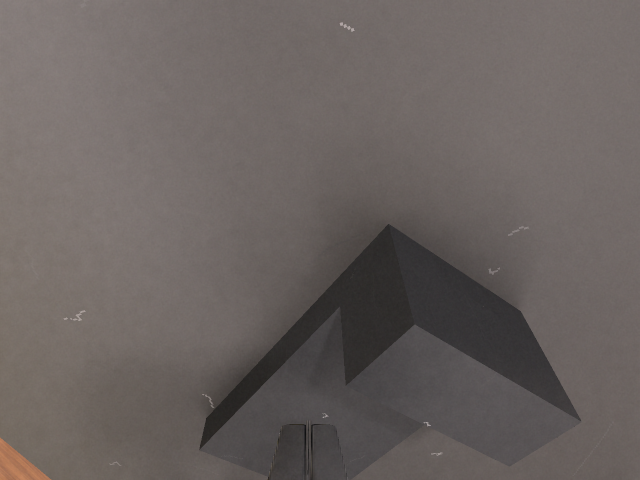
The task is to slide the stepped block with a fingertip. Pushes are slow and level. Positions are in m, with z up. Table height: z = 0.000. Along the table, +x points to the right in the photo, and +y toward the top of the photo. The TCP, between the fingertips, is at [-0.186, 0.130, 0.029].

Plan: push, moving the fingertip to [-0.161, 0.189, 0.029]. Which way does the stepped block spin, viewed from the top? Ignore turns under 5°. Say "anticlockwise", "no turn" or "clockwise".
clockwise

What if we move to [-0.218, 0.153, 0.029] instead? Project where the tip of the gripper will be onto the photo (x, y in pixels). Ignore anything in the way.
[181, 385]

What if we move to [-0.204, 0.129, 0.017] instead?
[247, 405]
